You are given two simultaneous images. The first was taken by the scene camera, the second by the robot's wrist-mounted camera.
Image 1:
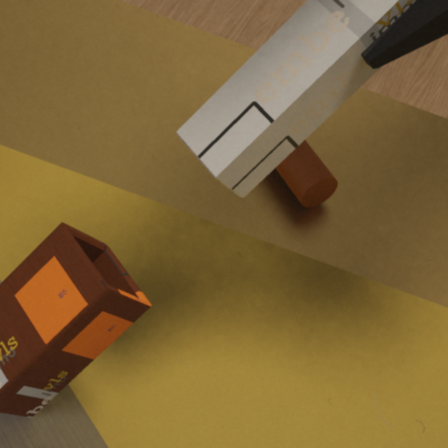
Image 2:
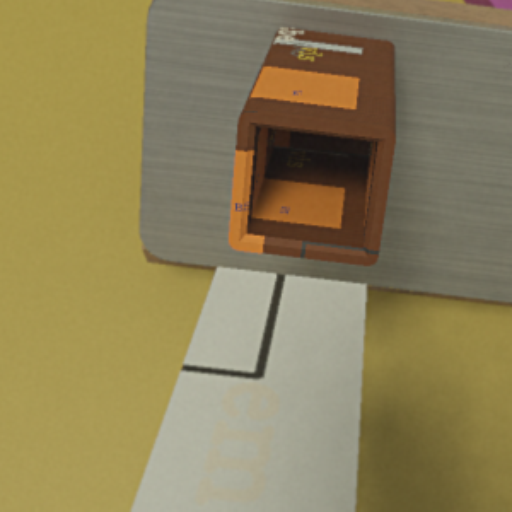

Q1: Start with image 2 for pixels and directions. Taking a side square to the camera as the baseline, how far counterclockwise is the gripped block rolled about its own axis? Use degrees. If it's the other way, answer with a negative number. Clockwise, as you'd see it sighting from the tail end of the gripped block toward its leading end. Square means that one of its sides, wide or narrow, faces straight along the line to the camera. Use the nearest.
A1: 4
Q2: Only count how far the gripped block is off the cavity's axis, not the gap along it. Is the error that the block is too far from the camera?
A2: Yes
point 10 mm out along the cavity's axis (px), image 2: (304, 220)
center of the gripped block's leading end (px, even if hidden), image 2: (285, 336)
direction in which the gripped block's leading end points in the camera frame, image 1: [-0.69, 0.67, 0.26]
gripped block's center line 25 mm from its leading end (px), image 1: (279, 97)
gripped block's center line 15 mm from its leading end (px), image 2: (270, 418)
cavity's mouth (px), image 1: (107, 264)
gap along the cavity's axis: 38.2 mm
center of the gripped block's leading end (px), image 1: (209, 166)
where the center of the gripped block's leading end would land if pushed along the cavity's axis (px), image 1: (108, 264)
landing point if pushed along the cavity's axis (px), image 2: (312, 196)
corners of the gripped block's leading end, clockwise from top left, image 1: (176, 134), (204, 156), (240, 197), (214, 177)
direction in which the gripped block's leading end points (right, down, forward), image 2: [0.02, -0.35, 0.94]
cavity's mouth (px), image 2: (310, 191)
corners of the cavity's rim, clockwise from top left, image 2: (254, 128), (378, 144), (362, 251), (245, 237)
